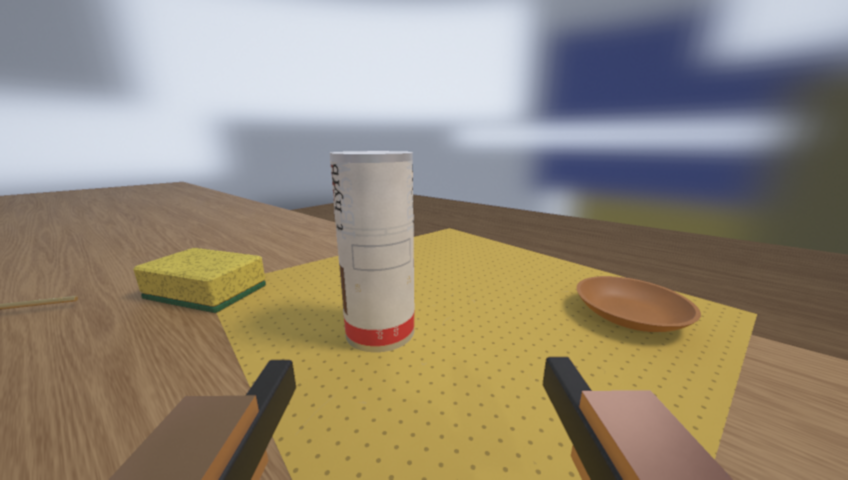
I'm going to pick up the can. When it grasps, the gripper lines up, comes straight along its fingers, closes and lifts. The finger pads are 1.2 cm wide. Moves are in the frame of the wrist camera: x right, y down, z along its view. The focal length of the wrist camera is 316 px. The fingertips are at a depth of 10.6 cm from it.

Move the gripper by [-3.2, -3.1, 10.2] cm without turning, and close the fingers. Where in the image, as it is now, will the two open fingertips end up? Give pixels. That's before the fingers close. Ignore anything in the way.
[309, 259] and [435, 259]

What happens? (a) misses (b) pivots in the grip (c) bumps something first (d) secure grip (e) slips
e
